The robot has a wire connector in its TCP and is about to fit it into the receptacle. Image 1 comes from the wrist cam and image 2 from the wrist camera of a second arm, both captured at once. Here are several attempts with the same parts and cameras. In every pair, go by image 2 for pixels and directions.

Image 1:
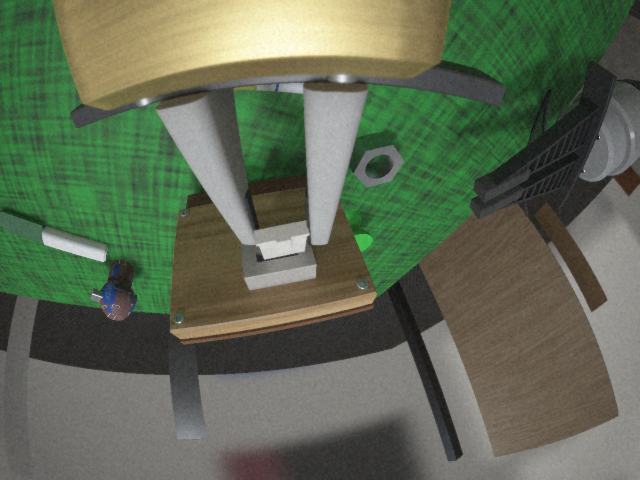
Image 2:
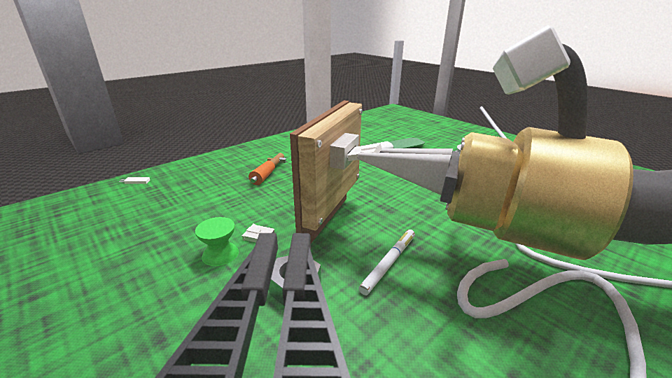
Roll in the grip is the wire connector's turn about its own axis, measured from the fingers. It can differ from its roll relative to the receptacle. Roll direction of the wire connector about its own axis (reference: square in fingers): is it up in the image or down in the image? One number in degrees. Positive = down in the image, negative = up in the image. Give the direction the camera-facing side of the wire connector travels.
14
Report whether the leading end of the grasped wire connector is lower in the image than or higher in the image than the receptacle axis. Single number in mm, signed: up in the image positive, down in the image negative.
-1.6
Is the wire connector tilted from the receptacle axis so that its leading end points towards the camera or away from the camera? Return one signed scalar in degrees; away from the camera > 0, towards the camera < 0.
7
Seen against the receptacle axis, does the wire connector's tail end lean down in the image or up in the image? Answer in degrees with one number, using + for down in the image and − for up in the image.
-16
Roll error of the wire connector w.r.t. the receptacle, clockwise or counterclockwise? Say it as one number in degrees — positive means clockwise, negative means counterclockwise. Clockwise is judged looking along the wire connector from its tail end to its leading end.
-1
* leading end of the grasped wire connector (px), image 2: [351, 153]
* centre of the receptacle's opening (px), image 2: [351, 151]
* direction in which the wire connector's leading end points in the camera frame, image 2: [-0.88, 0.07, 0.46]

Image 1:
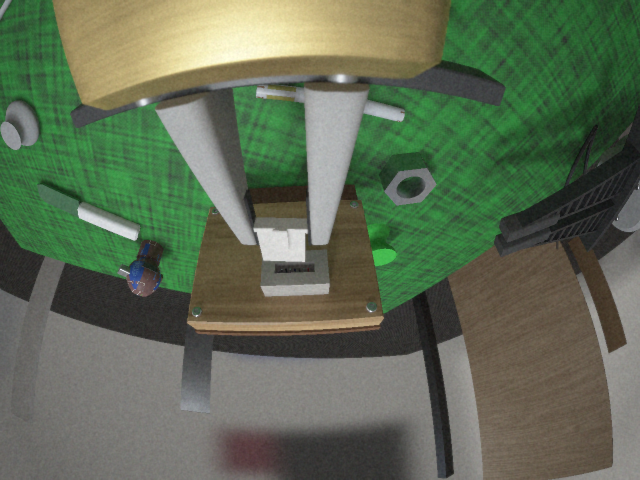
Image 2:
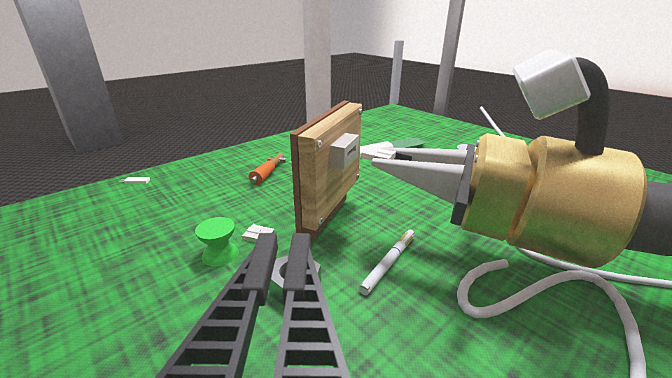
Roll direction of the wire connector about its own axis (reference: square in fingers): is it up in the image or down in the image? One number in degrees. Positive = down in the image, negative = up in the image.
0
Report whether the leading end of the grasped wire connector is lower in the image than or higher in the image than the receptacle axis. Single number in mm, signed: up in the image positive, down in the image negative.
1.6
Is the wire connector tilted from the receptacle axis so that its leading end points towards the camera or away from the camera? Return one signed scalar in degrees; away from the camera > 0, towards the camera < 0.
1
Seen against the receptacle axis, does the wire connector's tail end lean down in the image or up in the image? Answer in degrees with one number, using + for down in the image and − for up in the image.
3
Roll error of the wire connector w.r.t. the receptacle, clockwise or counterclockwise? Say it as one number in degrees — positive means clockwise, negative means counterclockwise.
3
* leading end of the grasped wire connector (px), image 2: [365, 152]
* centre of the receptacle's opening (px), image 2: [351, 151]
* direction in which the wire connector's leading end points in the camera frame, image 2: [-0.90, -0.25, 0.35]

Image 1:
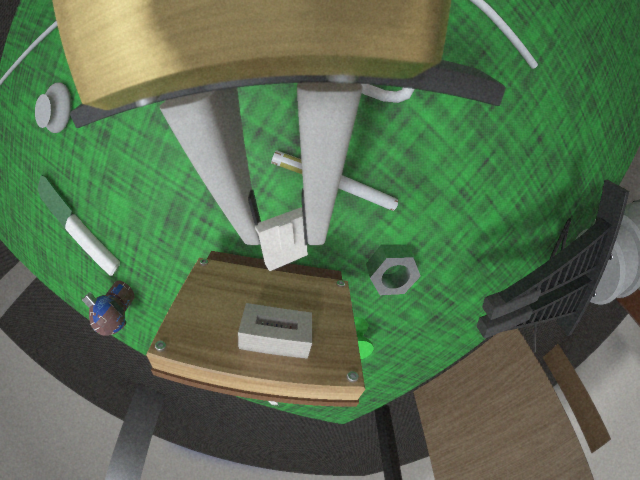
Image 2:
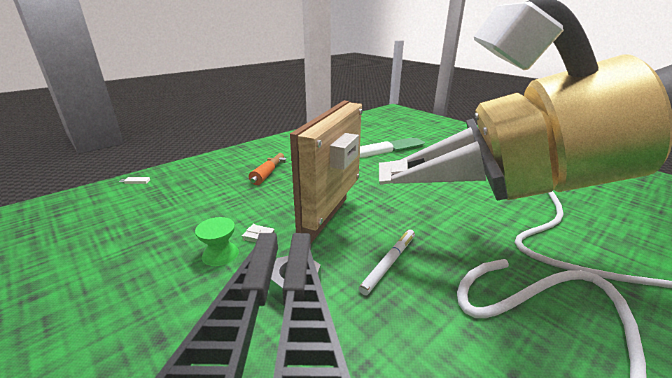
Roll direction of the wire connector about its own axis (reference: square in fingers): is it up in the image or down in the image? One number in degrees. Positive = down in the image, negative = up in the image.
31
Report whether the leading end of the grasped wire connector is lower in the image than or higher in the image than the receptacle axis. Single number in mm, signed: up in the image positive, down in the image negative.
-12.6
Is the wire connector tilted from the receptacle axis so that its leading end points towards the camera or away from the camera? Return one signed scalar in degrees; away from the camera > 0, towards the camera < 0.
-4
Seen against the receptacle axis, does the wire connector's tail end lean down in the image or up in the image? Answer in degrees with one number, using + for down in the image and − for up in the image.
-17
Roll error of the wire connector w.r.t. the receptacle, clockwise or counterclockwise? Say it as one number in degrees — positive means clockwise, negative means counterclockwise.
-31
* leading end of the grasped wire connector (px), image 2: [379, 173]
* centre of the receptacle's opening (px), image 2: [351, 151]
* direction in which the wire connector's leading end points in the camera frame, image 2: [-0.95, 0.11, 0.28]

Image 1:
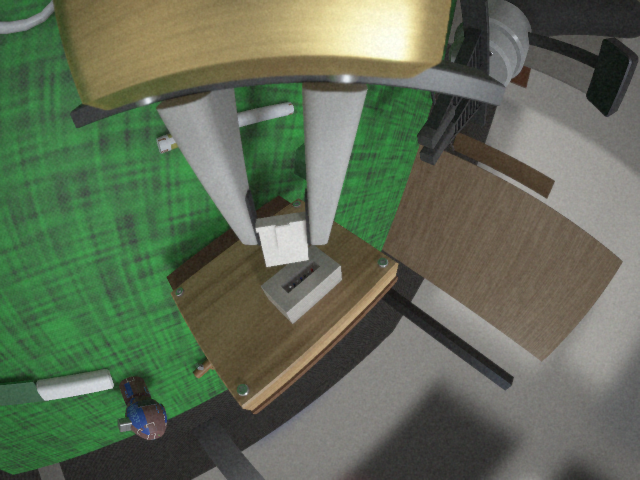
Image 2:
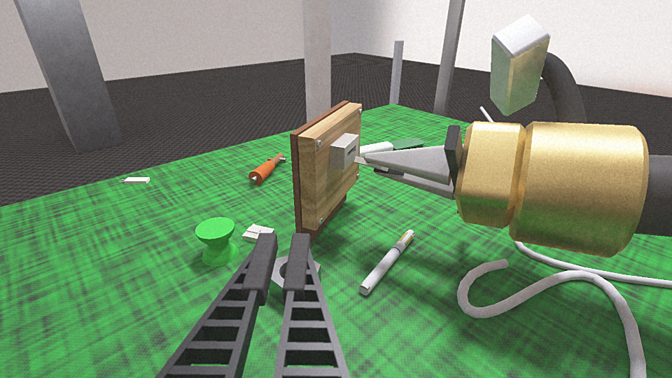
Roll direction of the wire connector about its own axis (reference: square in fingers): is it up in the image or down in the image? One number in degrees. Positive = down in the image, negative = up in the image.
13
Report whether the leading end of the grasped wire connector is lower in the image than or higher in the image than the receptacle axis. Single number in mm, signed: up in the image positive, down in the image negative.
-5.6
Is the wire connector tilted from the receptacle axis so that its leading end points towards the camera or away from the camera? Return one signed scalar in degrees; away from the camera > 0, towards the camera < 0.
8
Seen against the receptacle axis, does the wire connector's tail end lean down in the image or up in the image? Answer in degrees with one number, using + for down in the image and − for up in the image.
3
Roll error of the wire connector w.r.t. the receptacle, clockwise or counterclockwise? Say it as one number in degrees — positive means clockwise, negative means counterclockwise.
30
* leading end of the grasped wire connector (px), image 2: [359, 160]
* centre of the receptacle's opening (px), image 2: [351, 151]
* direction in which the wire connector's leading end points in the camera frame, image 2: [-0.85, -0.26, 0.46]

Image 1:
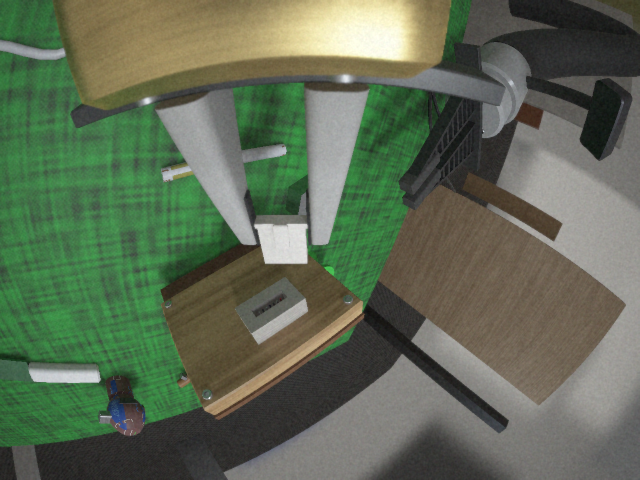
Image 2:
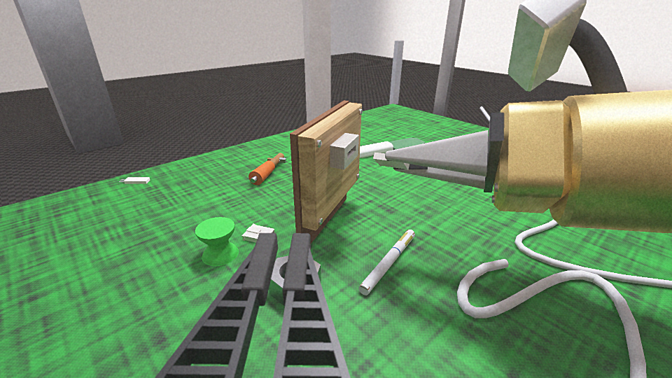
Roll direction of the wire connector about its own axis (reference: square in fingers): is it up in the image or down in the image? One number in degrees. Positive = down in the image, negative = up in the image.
0
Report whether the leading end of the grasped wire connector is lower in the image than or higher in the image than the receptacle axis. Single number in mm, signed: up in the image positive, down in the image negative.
-2.2
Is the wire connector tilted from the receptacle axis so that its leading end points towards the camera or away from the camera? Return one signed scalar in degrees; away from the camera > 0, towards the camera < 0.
4
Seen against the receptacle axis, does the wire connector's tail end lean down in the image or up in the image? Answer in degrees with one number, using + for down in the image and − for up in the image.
-3
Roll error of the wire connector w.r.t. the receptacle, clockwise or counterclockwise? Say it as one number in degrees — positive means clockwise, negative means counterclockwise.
39
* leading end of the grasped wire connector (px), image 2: [376, 159]
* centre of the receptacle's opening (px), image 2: [351, 151]
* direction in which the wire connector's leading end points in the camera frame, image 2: [-0.90, -0.16, 0.41]
